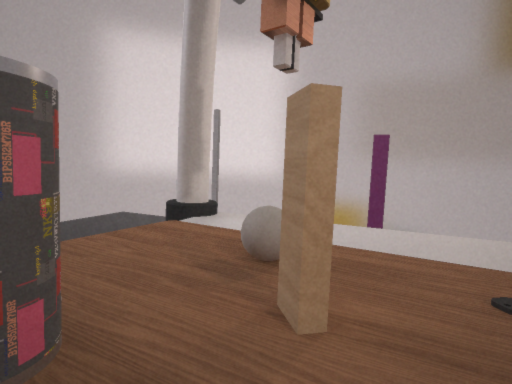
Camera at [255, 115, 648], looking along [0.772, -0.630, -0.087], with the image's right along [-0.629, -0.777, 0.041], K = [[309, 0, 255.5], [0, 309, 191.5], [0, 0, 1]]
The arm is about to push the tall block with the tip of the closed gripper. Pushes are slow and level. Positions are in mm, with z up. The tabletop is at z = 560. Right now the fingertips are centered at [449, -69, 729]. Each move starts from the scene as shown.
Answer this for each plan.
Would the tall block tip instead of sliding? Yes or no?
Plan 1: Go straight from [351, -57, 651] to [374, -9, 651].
Yes
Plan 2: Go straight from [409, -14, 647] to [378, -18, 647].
Yes
